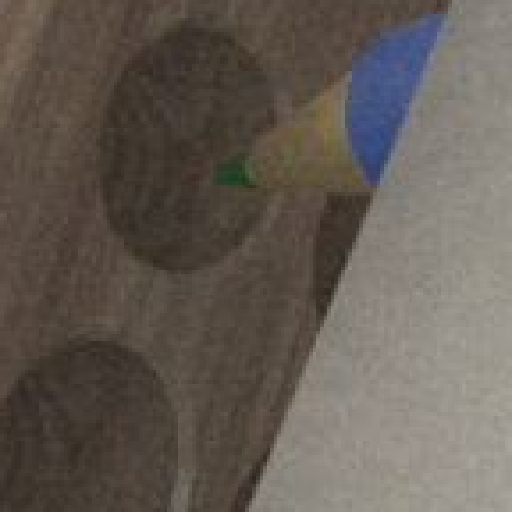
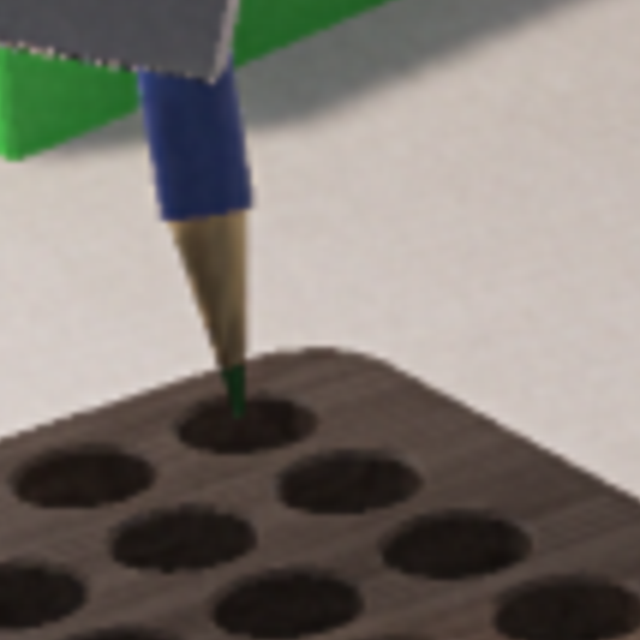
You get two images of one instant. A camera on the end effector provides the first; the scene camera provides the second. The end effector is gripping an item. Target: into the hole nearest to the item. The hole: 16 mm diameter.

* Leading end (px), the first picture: (220, 176)
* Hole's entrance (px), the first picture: (201, 149)
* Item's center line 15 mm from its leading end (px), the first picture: (347, 139)
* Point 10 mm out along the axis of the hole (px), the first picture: (312, 154)
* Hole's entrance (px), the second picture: (248, 421)
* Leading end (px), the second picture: (240, 415)
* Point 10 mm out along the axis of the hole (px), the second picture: (240, 340)
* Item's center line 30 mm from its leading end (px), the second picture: (198, 151)
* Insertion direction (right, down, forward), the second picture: [0.10, 0.92, 0.38]
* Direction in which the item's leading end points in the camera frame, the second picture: [0.16, 0.98, 0.09]
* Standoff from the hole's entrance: 2 mm
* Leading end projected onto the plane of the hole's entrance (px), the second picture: (241, 428)
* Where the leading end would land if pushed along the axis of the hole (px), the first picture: (203, 175)
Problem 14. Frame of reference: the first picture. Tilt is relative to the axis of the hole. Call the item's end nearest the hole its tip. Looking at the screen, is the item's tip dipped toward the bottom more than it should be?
Yes
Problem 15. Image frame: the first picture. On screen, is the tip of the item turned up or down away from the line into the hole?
down
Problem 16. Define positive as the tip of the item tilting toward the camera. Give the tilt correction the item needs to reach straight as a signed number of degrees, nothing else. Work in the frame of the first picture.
14
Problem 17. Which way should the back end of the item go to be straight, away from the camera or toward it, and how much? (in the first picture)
Away from the camera, 14 degrees.
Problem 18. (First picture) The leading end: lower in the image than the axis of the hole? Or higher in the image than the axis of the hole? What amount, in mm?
Lower, 2 mm
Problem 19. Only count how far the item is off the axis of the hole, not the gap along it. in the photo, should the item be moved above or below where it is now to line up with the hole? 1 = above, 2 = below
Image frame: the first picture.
1
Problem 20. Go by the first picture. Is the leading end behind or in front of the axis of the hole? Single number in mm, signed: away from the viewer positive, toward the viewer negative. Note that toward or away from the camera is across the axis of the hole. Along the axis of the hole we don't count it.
0
